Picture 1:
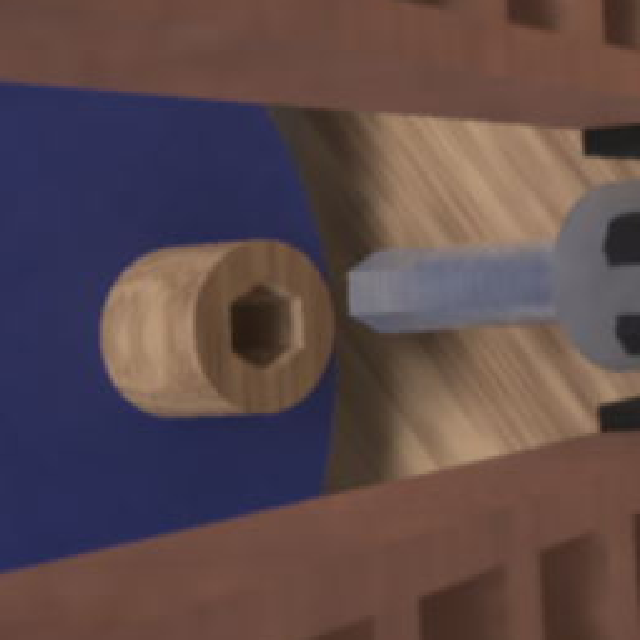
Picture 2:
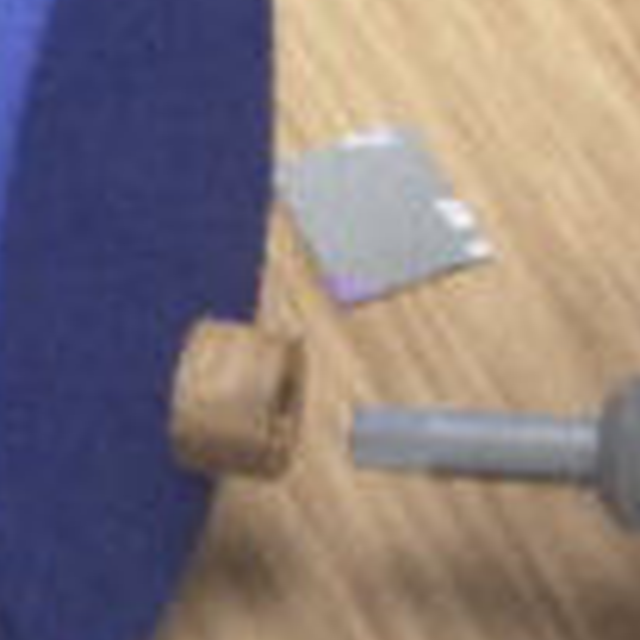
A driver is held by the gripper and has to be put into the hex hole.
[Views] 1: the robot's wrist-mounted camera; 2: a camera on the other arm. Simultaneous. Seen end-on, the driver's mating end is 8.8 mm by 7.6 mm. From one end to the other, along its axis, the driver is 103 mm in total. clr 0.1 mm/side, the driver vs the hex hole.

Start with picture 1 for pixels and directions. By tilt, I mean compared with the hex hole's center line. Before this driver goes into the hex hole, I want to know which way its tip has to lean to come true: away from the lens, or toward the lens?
Toward the lens
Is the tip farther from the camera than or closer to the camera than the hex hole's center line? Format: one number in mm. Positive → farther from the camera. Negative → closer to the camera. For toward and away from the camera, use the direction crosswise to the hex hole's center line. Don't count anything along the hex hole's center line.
+7
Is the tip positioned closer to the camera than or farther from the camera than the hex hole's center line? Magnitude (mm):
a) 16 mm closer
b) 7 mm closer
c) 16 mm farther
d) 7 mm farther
d
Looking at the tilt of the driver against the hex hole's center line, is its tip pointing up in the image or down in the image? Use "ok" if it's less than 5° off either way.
ok
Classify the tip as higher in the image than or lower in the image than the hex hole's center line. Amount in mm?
Higher, 3 mm
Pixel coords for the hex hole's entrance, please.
[267, 326]
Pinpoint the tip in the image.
[376, 291]
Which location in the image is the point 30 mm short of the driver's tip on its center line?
[592, 278]
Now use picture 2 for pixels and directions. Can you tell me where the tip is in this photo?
[357, 436]
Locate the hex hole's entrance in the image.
[287, 409]
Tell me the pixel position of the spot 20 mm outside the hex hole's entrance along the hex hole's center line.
[450, 433]
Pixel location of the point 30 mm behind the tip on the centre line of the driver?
[597, 451]
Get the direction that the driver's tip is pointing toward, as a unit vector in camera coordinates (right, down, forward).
[-0.94, -0.02, 0.35]
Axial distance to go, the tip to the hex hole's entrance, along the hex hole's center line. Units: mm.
8 mm
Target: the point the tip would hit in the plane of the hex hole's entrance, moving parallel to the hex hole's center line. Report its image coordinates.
[297, 427]
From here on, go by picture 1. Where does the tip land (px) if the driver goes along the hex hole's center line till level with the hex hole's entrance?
[318, 296]
